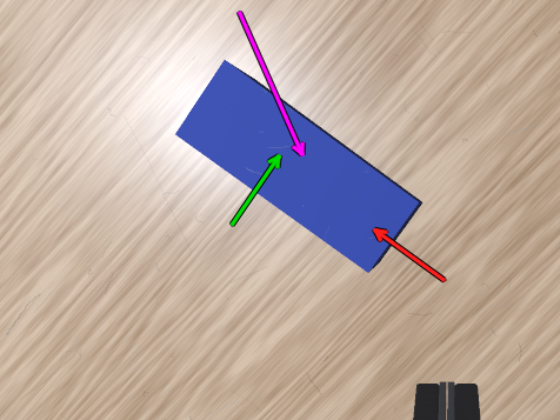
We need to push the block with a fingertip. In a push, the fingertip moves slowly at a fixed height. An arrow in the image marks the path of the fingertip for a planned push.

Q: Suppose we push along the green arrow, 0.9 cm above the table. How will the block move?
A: It slides, and turns clockwise by about 25° (seen from above).
